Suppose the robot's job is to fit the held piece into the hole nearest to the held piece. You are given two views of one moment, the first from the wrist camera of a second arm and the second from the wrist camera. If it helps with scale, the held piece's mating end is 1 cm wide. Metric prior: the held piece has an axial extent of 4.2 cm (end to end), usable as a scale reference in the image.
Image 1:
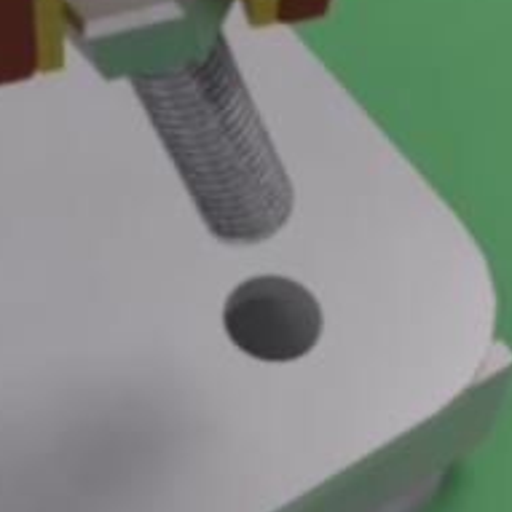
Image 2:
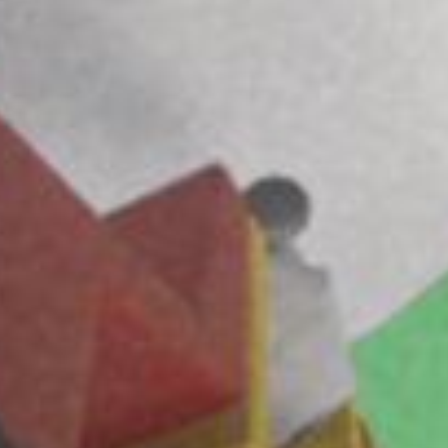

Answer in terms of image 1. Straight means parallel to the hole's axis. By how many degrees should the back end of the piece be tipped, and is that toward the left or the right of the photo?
19°, toward the right.

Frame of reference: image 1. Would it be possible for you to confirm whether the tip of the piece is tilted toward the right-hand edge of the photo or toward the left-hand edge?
It is tilted toward the right-hand edge.

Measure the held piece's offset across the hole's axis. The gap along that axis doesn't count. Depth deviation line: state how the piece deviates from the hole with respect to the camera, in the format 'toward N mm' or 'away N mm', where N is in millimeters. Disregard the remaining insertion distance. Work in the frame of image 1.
toward 2 mm

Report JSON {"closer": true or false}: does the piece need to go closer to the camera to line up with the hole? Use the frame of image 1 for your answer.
{"closer": false}
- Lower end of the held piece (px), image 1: [247, 205]
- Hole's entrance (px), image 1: [273, 318]
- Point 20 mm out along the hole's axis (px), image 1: [291, 218]
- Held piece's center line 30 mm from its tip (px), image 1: [164, 31]
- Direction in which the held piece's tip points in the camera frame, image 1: [0.31, 0.61, 0.73]
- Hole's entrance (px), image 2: [274, 210]
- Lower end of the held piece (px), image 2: [264, 267]
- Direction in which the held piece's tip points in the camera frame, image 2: [0.10, -0.11, 0.99]
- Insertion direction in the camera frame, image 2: [0.02, -0.43, 0.90]
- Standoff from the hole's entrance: 24 mm
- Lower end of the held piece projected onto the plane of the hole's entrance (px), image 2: [257, 181]
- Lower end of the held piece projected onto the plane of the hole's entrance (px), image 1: [228, 329]

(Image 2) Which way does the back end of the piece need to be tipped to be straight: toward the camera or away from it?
The back end needs to be tipped away from the camera.

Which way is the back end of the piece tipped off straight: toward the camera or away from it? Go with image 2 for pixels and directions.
The back end is tipped toward the camera.
